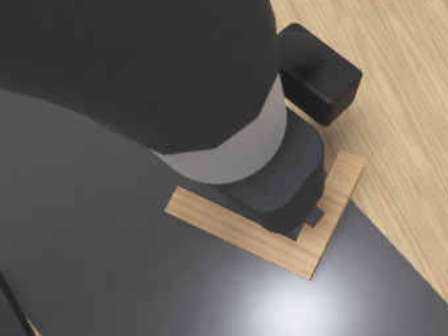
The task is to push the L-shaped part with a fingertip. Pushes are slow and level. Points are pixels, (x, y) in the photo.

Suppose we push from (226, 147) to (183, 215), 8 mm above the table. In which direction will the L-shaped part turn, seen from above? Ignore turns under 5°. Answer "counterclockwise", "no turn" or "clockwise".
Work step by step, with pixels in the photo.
In the photo, it goes mostly down.
The center of mass is at (279, 222).
The push's line passes left of the center of mass.
Pushing down, left of the center of mass, turns it counterclockwise.
Answer: counterclockwise
